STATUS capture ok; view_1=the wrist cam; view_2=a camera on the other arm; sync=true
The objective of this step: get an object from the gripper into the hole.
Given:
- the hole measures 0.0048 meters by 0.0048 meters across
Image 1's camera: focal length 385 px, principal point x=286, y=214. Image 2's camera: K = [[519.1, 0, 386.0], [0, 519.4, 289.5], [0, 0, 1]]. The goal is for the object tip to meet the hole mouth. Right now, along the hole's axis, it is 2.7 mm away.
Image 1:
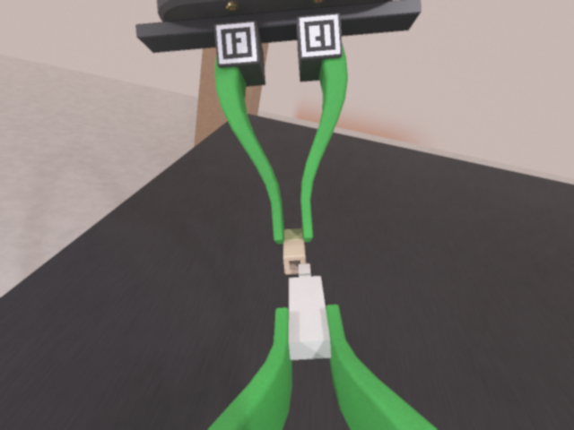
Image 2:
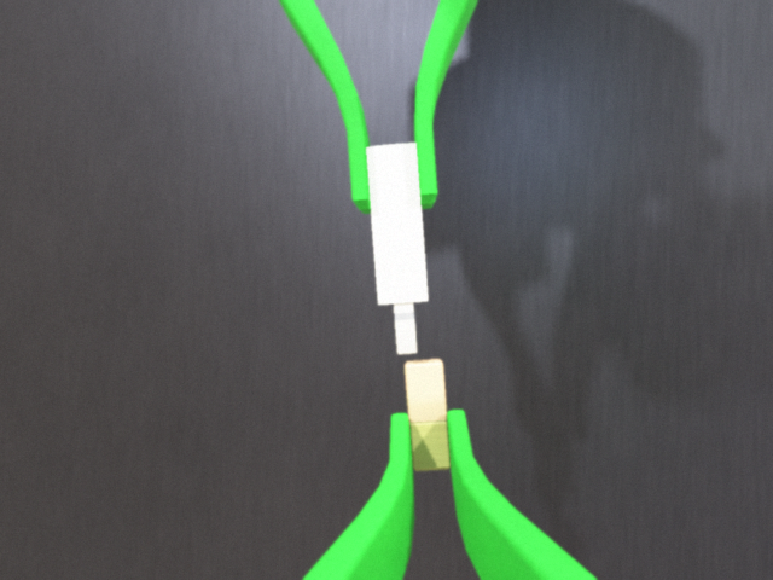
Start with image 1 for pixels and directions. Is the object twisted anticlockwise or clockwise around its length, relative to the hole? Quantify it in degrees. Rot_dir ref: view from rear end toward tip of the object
0°
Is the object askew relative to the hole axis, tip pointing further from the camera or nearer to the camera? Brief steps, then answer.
If it were straight, the object would be seen about 33° from end-on
It's seen about 28° from end-on
Its rear end leans 33 - 28 = 5° nearer to the camera, so its tip points further from the camera
So: further
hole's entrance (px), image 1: x=295, y=265
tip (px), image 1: x=304, y=268
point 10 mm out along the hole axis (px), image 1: x=295, y=279
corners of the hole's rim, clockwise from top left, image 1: x=288, y=260, x=300, y=259, x=301, y=269, x=289, y=270
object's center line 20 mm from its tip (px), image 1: x=306, y=295
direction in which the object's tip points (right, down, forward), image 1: [0.01, -0.34, 0.94]
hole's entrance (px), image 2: x=423, y=361
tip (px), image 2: x=407, y=351
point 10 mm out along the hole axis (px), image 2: x=420, y=320
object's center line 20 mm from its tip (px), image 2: x=401, y=269
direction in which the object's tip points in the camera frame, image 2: [0.08, 1.00, 0.05]
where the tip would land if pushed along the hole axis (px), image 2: x=408, y=362
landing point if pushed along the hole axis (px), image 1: x=304, y=265
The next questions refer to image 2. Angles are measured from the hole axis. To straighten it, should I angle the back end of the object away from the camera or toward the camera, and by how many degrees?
Away from the camera, 5 degrees
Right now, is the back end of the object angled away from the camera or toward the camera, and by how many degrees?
Toward the camera, 5 degrees
